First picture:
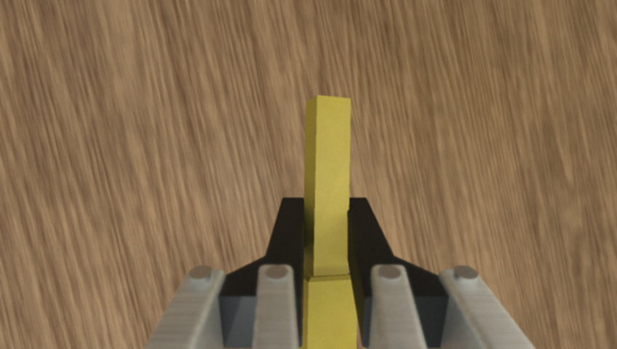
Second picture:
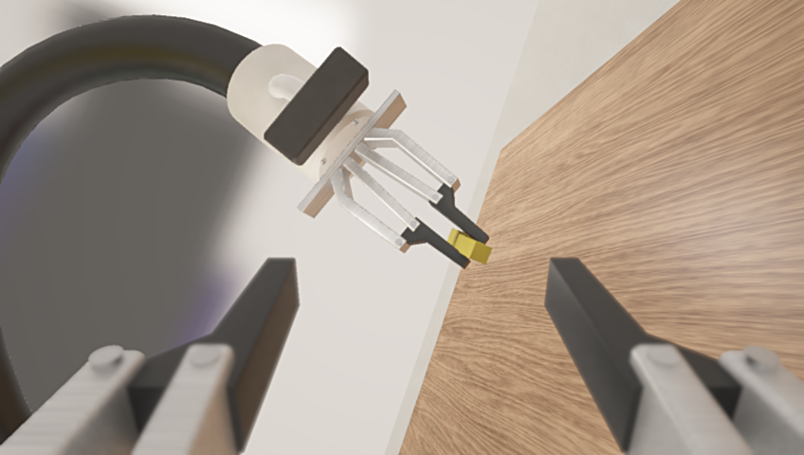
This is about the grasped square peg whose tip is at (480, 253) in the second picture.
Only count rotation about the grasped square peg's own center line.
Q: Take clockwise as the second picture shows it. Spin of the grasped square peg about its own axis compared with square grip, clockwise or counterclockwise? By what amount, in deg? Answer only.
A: Counterclockwise, 18°

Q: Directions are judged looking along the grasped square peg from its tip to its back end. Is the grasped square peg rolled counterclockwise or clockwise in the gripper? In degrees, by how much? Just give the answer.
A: Counterclockwise, 18°
